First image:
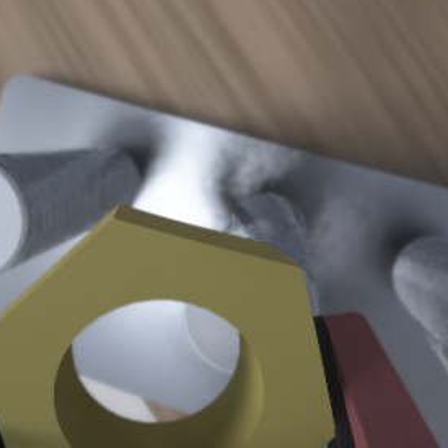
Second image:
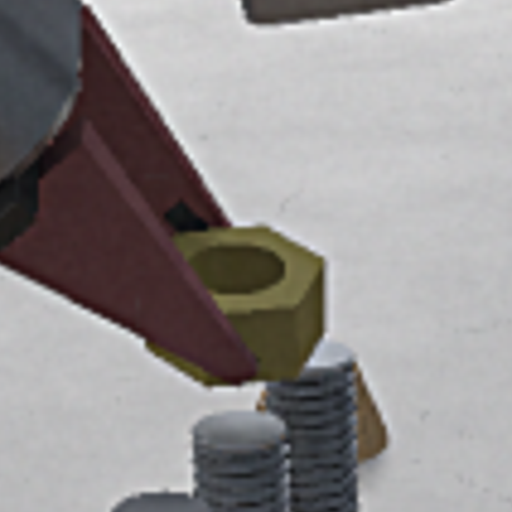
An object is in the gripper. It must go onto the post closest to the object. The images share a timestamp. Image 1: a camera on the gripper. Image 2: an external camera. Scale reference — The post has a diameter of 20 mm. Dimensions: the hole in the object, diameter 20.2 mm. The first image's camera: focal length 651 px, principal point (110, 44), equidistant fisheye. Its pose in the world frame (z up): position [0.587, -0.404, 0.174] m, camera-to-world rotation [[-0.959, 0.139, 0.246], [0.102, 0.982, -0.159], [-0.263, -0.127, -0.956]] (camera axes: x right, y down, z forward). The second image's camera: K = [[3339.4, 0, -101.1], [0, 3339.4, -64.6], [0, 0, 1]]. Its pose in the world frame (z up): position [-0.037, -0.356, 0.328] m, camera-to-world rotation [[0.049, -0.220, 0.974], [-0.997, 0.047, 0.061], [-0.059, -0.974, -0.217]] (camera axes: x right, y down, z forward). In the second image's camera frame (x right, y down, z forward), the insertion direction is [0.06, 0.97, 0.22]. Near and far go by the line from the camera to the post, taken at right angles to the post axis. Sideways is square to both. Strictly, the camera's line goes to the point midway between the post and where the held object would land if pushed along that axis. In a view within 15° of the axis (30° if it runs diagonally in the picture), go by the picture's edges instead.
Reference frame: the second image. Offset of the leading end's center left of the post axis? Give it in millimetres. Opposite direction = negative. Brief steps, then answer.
Leading end at (236, 341), post at (239, 426)
Gap along the axis ≈ 14.2 mm
Pushed straight on, it lands at (239, 408)
Its miss has a component of 0.8 px right
Scale that way ≈ 5.0 px/mm
Offset = 0.8 / 5.0 = 0.2 mm
Answer: -0.2
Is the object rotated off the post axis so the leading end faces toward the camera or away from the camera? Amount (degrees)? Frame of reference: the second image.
Away, 12°
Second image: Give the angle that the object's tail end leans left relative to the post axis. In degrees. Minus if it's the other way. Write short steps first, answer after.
Leading end at (236, 341)
10 mm back along its center line: (235, 299)
If it were straight, that would be at (235, 294)
The difference has a component of 0.7 px right
At about 5.0 px/mm, that's 0.7 / 5.0 = 0.1 mm
Its tail end leans asin(0.1 / 10) = 1° that way, so its leading end points left
Answer: -1
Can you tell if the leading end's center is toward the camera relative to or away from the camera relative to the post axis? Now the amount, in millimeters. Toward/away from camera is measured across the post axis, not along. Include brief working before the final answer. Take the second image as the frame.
The second image: leading end at (236, 341), post at (239, 426)
The first image: leading end at (156, 348), post at (250, 314)
Let g be the gap along the axis, d the offset away from the second image's camera, and s the offset to the right in the second image
s ≈ 0.2 mm
In the second image it looks 17.0 mm out along the axis: 0.93 g + 0.36 d = 17.0
In the first image it looks -10.2 mm across the axis (right is positive): -0.97 d - 0.23 s = -10.2
Solving: g = 14.2 mm, d = 10.5 mm
Answer: Away, 10.5 mm
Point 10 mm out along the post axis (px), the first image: (245, 336)
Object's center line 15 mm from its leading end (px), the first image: (158, 391)
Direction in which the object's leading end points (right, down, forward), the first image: [0.05, 0.16, 0.99]
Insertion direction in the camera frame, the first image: [0.26, 0.13, 0.96]
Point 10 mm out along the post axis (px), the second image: (237, 379)
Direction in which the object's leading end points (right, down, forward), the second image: [0.06, 0.91, 0.42]
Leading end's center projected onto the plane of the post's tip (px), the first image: (176, 316)
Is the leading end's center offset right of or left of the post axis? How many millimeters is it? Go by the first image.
Left, 9.6 mm
